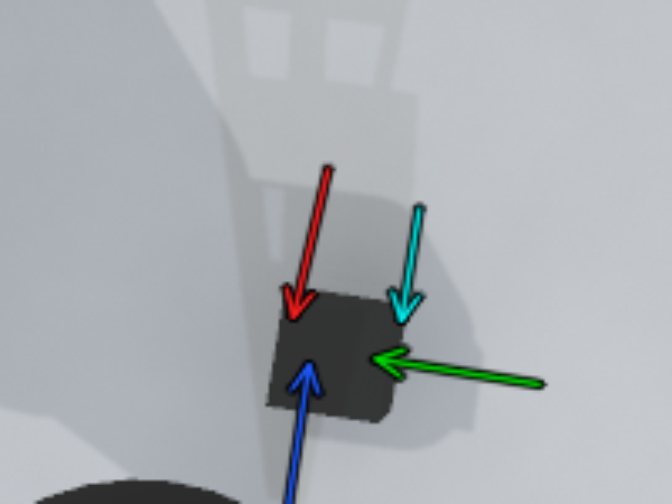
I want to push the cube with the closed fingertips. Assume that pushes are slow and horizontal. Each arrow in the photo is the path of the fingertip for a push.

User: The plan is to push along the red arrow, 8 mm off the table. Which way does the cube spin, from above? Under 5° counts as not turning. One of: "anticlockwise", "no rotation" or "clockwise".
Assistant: anticlockwise
